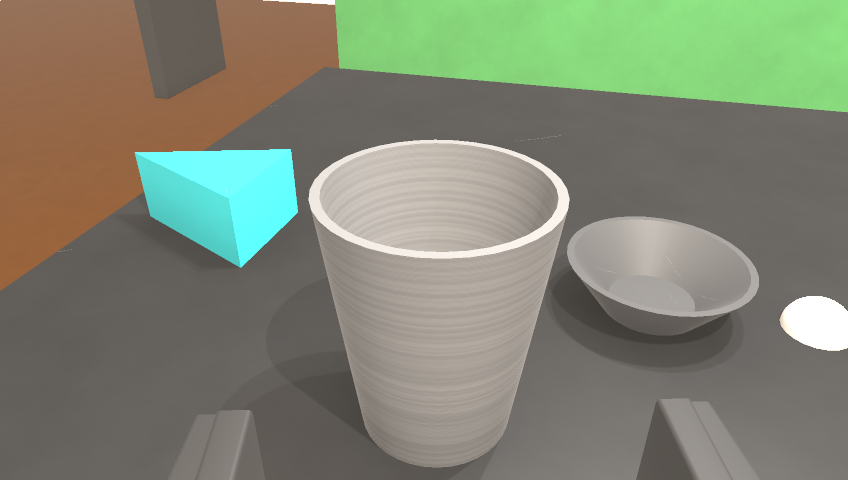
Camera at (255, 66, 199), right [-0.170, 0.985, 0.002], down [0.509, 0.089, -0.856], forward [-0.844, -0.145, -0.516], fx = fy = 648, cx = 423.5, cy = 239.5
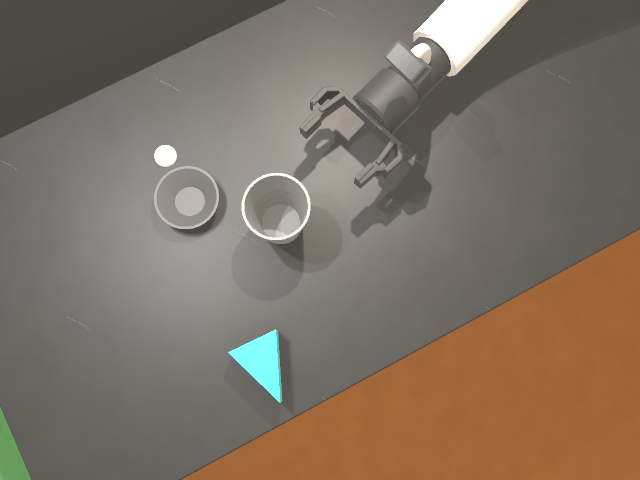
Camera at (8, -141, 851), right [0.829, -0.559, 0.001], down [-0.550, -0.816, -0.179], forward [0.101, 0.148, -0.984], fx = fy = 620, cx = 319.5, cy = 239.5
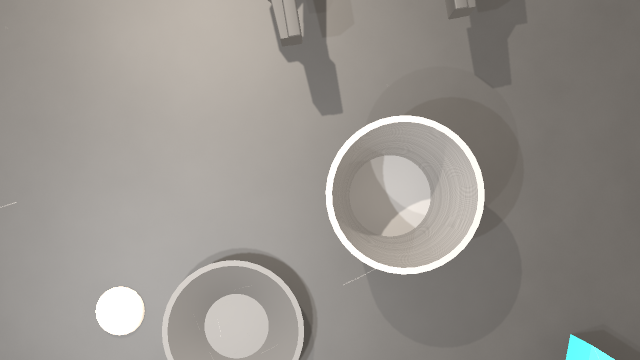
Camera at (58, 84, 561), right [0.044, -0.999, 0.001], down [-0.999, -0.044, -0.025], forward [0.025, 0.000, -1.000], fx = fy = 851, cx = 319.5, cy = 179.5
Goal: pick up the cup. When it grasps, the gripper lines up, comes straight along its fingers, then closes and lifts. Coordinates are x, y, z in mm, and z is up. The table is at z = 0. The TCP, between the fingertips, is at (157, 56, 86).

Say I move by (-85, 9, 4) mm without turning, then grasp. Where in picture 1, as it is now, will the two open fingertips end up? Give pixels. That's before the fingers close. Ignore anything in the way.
(384, 242) and (644, 237)

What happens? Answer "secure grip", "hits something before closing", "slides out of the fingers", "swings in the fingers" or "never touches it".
hits something before closing
